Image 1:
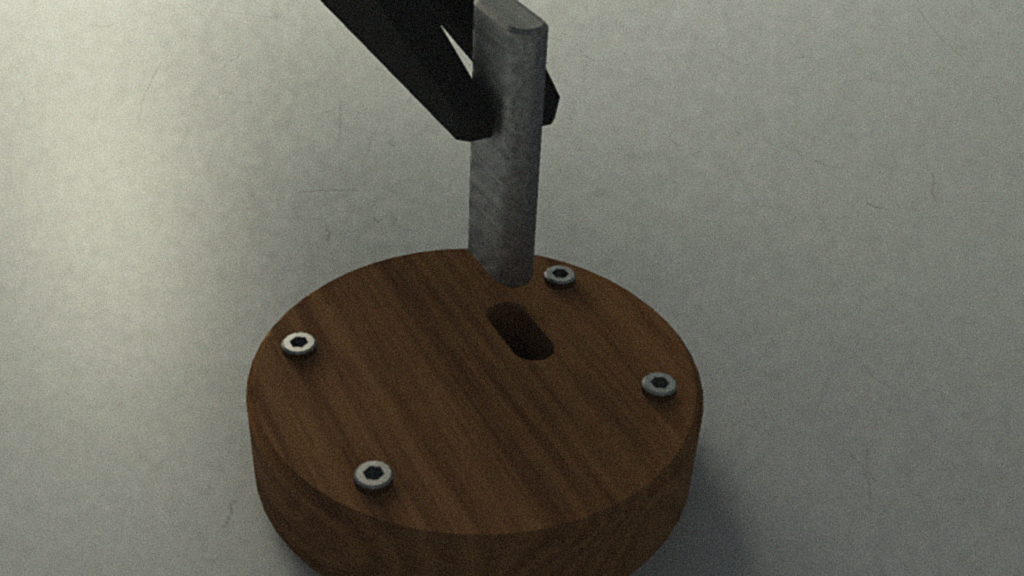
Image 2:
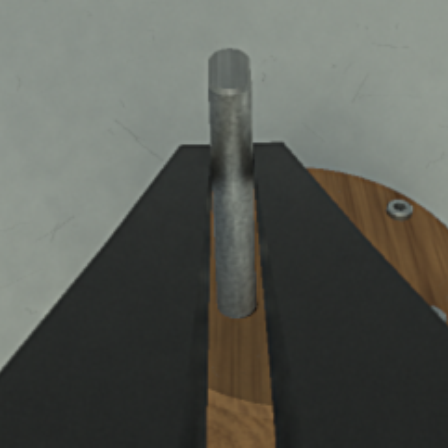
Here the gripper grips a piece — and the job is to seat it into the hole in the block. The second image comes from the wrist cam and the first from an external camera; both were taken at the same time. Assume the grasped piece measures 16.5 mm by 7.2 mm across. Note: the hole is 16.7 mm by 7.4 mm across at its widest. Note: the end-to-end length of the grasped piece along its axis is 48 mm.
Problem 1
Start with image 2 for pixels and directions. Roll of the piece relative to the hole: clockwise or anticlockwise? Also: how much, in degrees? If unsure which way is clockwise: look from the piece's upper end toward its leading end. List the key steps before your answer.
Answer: Across its leading end, its midline runs from [220, 290] to [250, 289]
Matched to the hole, that would run from [220, 289] to [250, 289]
So it's rolled about 1° anticlockwise
So: 1° anticlockwise

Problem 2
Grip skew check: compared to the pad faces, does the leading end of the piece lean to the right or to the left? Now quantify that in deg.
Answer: 0°

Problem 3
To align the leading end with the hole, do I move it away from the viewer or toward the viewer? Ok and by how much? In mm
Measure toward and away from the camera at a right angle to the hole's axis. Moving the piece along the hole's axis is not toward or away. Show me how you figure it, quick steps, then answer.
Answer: Image 2: leading end at [235, 289], hole at [238, 287]
Image 1: leading end at [499, 264], hole at [520, 330]
Let g be the gap along the axis, d the offset away from image 2's camera, and s the offset to the right in image 2
s ≈ -0.5 mm
In image 2 it looks -0.5 mm out along the axis: 0.75 g + 0.66 d = -0.5
In image 1 it looks 11.5 mm out along the axis: 0.79 g - 0.53 d - 0.31 s = 11.5
Solving: g = 7.9 mm, d = -9.7 mm
So: 9.7 mm away

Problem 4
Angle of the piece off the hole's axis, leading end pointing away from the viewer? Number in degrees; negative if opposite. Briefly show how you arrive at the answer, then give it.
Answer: If it were straight, the piece would be seen about 48° from end-on
It's seen about 48° from end-on
Its upper end leans 48 - 48 = 0°
So: 0
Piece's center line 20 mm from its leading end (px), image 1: [503, 166]
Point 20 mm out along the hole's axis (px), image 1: [526, 235]
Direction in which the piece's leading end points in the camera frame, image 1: [-0.04, 0.81, 0.58]
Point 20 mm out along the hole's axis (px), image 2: [236, 206]
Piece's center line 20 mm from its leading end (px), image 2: [233, 203]
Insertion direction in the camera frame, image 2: [0.03, 0.92, 0.39]
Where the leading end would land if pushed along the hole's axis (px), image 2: [236, 321]
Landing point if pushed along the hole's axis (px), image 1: [498, 300]
